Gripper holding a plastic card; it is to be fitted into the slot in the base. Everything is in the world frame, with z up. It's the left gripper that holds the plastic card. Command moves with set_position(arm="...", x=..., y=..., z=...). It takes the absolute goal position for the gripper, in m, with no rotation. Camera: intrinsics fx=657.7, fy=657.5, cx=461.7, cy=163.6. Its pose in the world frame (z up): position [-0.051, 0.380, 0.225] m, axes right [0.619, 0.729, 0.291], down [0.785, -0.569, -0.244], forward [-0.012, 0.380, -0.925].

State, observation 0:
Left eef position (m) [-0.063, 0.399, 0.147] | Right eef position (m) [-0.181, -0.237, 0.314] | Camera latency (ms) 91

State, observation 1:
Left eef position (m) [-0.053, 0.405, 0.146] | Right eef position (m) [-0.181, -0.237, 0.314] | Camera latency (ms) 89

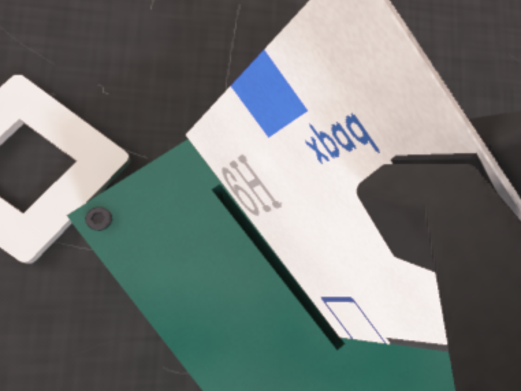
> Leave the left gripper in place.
set_position(arm="left", x=-0.053, y=0.405, z=0.146)
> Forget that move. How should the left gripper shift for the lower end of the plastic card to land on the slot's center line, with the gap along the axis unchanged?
set_position(arm="left", x=-0.049, y=0.407, z=0.146)
